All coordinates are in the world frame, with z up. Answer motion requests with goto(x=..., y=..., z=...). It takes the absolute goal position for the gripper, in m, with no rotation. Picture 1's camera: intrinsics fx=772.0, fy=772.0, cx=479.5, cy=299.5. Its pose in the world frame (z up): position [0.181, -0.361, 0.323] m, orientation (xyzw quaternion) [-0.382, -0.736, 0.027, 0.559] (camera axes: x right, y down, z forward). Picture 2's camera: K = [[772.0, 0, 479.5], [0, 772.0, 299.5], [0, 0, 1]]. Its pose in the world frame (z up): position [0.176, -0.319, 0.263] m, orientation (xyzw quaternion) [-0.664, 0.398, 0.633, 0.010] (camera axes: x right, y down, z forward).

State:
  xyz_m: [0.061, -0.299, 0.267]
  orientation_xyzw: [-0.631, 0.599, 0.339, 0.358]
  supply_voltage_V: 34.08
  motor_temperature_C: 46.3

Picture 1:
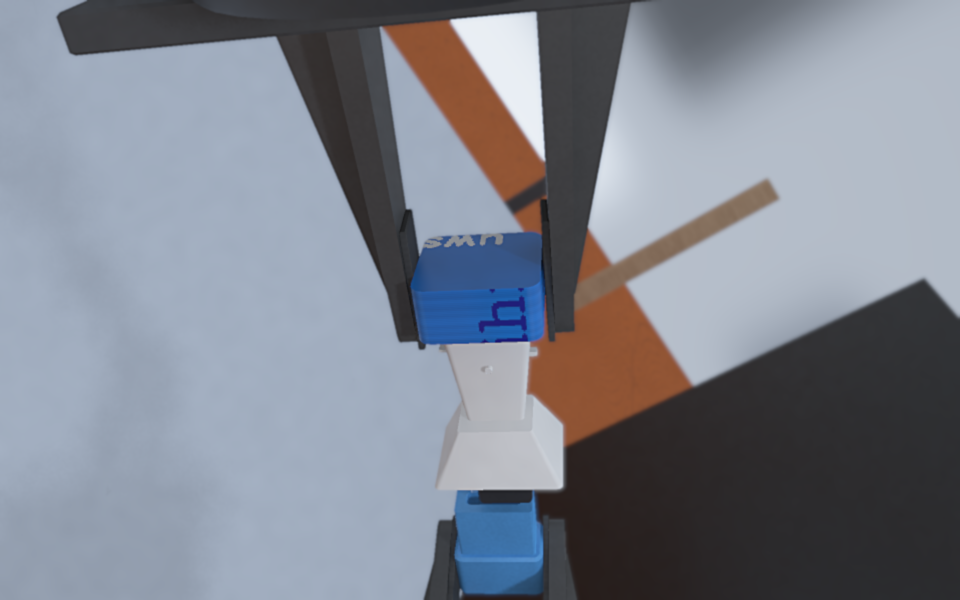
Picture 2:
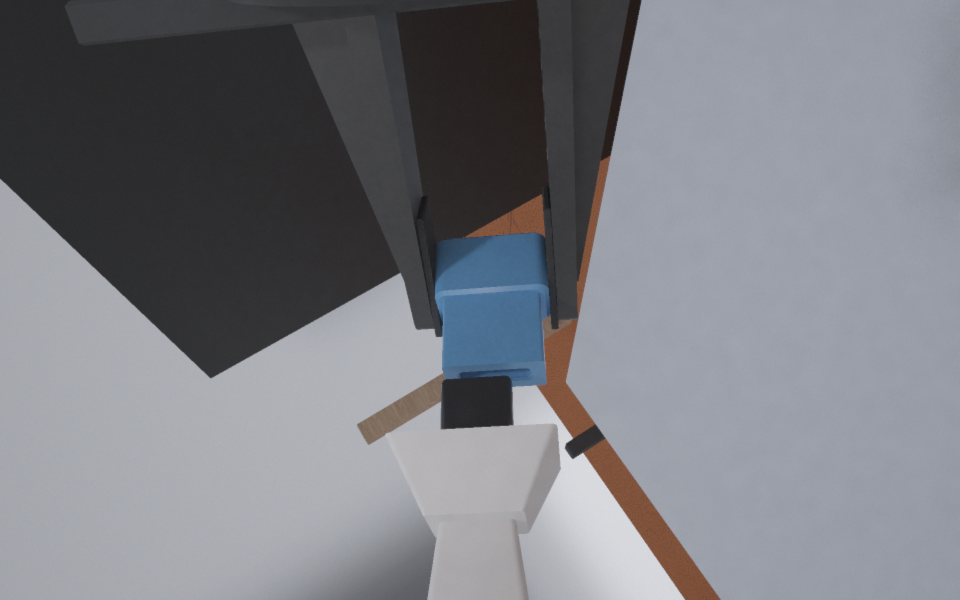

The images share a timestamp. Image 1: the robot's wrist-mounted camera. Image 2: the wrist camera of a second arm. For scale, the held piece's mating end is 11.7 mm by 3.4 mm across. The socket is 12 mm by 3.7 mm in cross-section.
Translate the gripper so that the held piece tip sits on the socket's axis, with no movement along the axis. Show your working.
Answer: Now at [0.061, -0.299, 0.267]
Move by [-0.002, -0.001, -0.003]
x: 0.061 - 0.002 = 0.059
y: -0.299 - 0.001 = -0.300
z: 0.267 - 0.003 = 0.264
Final answer: goto(x=0.059, y=-0.300, z=0.264)
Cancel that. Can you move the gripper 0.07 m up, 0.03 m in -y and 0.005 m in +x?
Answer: goto(x=0.066, y=-0.329, z=0.337)
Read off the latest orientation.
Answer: [-0.631, 0.599, 0.339, 0.358]
